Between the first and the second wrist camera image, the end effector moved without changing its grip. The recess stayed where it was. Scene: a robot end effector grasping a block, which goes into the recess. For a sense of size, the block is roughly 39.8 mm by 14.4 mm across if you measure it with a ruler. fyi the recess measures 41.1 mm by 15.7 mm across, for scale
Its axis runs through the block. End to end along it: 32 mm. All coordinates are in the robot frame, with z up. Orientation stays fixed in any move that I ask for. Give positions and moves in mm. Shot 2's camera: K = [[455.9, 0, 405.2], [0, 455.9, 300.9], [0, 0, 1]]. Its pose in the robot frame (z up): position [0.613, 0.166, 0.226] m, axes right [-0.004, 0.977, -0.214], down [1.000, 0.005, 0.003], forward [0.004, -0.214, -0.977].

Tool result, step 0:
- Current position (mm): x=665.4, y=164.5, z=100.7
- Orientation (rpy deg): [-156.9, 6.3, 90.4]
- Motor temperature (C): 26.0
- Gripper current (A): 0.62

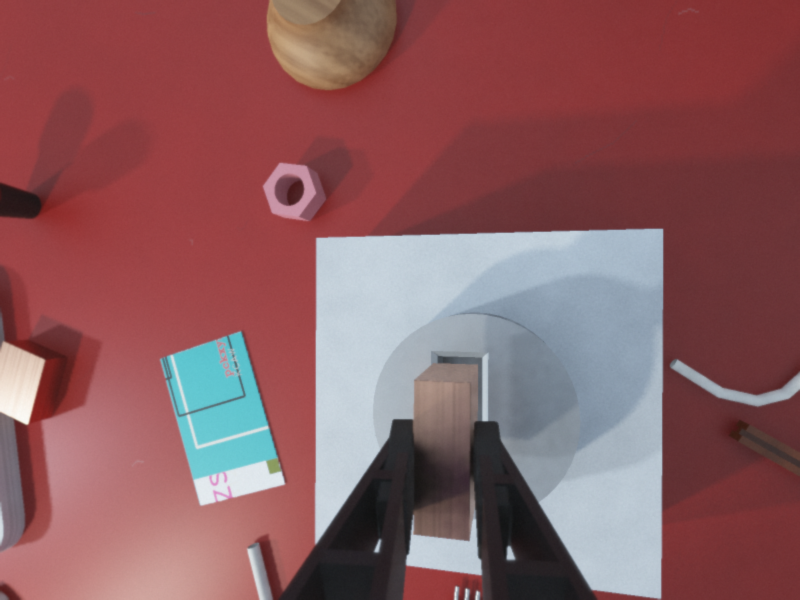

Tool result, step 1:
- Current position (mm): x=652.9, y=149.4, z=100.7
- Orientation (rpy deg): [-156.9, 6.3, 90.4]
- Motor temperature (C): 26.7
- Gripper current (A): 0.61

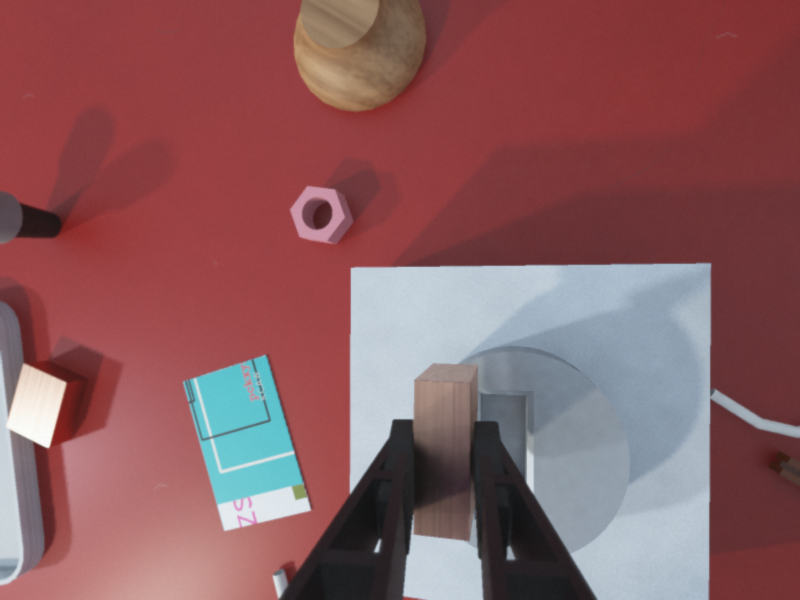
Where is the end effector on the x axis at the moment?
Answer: 652.9
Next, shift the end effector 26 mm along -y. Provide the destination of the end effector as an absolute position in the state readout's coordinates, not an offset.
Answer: x=652.9, y=123.4, z=100.7
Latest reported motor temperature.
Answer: 26.7 C
